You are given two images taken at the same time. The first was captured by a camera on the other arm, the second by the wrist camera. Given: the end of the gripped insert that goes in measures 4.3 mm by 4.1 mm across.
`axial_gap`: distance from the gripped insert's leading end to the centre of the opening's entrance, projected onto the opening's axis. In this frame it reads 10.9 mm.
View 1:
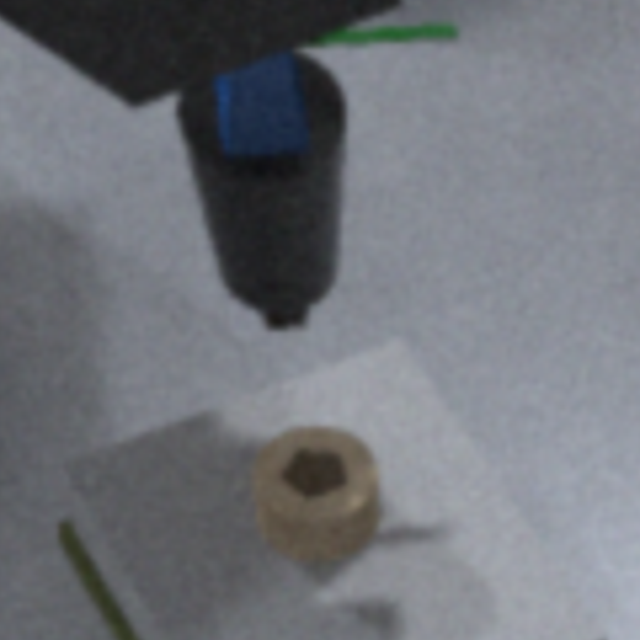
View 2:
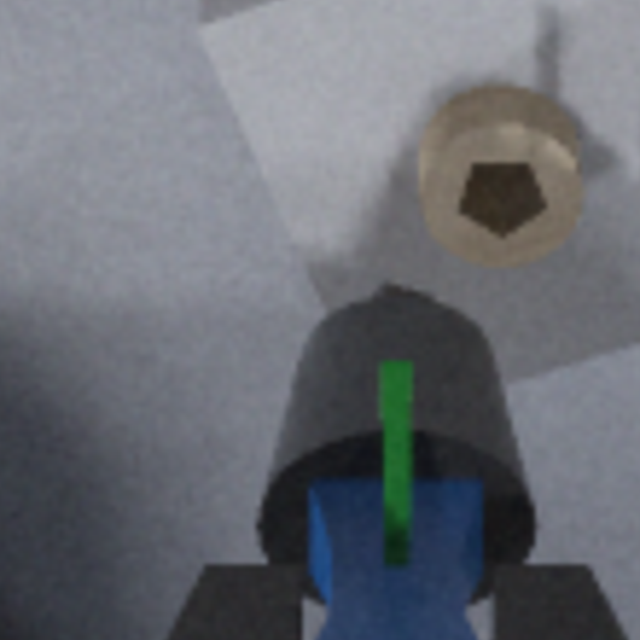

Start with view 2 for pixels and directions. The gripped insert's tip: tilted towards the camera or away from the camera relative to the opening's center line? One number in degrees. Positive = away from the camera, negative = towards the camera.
-0.6

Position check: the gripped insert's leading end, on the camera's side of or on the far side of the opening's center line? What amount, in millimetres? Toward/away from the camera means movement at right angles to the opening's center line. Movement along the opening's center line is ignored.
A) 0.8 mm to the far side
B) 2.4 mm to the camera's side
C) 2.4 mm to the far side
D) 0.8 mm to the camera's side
A

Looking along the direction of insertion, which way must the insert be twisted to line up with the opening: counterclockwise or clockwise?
counterclockwise

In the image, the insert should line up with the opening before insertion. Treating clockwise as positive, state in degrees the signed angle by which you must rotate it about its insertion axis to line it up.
-20.5°

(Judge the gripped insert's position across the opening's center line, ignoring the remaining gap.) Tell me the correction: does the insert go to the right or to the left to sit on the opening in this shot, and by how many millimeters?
To the right, 5.8 millimeters

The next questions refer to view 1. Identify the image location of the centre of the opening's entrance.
(315, 472)

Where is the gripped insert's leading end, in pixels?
(283, 311)

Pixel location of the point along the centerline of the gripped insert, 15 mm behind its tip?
(266, 152)

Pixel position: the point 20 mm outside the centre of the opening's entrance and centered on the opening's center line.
(299, 278)

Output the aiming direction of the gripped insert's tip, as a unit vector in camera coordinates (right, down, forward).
[-0.10, 0.56, 0.82]

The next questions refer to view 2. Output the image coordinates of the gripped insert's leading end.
(397, 315)

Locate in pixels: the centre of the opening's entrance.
(501, 197)

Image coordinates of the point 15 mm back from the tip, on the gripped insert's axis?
(397, 482)

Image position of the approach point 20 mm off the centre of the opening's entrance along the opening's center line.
(515, 393)

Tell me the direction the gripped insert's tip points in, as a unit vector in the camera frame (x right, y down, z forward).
[0.00, -0.52, 0.85]

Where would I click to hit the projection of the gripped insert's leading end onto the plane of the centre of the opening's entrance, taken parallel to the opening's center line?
(396, 213)

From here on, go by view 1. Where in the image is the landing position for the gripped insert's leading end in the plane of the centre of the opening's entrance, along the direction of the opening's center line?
(293, 414)
